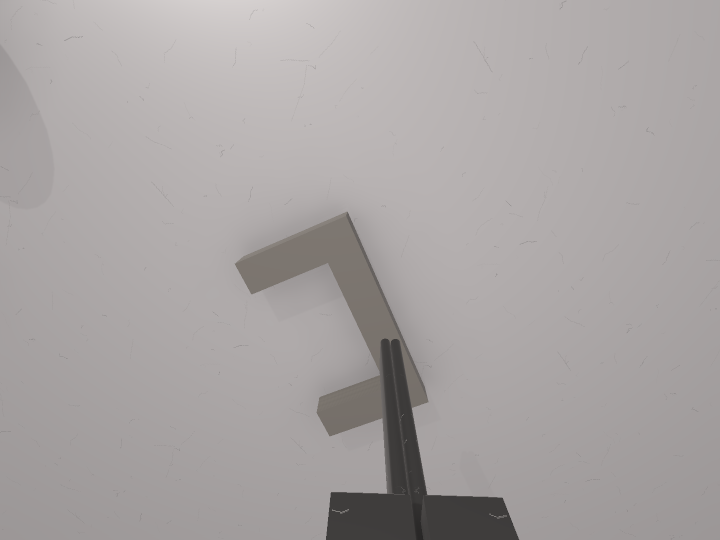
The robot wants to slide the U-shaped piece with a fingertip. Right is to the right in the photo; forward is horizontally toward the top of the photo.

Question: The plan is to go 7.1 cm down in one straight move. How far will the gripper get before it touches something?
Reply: About 5.2 cm
